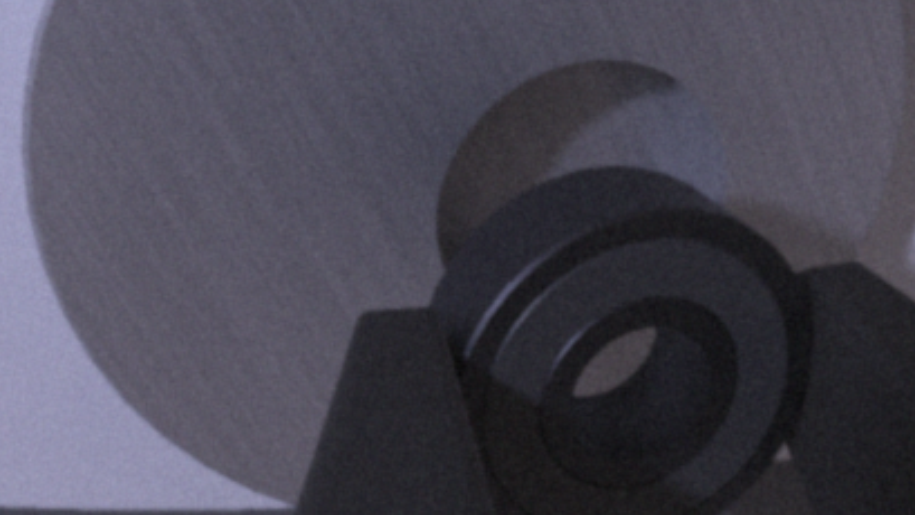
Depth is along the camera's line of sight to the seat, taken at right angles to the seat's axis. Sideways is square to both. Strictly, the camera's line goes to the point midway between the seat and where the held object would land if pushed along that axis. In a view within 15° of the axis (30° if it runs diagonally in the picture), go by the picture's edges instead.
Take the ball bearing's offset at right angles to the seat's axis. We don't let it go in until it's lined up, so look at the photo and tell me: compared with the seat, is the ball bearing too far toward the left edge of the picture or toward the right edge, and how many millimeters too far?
Toward the left edge, 6 mm

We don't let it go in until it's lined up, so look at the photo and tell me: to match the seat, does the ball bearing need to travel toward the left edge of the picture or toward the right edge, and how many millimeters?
Toward the right edge, 6 mm

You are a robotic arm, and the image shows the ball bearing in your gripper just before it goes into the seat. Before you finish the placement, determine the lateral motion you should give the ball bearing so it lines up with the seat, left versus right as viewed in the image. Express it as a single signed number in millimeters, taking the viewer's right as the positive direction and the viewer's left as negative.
+6 mm

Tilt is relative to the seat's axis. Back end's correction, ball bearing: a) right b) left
b

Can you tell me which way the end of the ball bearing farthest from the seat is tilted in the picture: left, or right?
Right

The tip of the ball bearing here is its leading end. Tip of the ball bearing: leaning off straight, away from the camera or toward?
Away

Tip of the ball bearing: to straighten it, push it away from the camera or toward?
Toward

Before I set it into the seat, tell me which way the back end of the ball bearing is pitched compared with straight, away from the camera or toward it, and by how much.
Toward the camera by 5°
